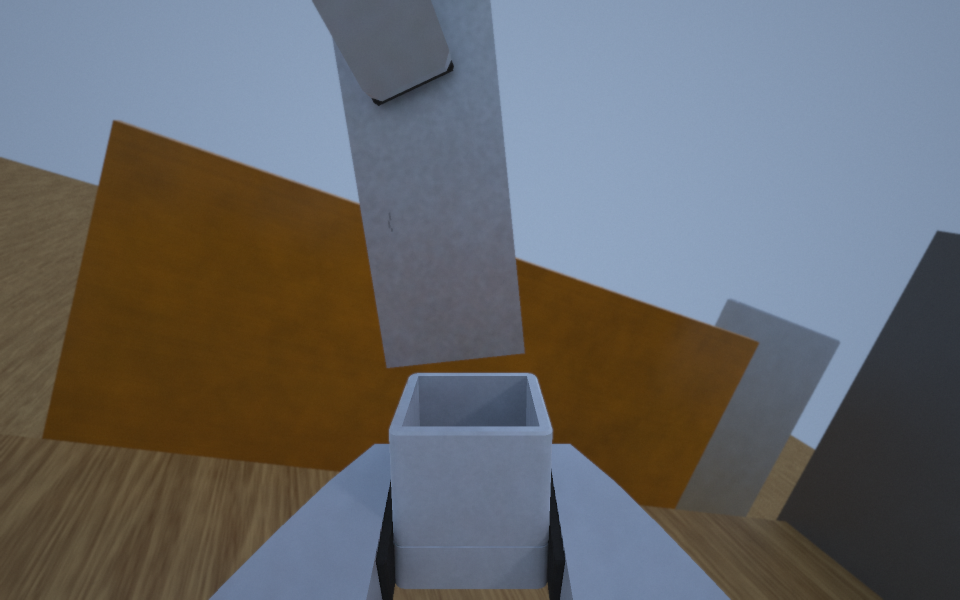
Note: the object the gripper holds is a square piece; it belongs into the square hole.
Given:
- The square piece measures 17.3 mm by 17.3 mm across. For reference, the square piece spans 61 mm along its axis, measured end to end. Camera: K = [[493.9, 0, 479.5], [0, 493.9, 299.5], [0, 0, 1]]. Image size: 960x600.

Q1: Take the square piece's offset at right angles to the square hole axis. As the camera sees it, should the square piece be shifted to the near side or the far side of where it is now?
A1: the far side
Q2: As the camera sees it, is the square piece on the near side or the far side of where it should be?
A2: the near side
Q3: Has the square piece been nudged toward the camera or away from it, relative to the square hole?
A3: Toward it
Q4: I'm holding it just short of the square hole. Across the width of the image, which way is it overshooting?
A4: To the left.
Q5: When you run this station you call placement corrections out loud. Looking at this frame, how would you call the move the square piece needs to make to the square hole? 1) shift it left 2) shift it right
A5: 2
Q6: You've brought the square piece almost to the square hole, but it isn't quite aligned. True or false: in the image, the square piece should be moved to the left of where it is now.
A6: False
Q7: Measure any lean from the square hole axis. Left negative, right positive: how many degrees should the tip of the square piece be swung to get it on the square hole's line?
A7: -6°
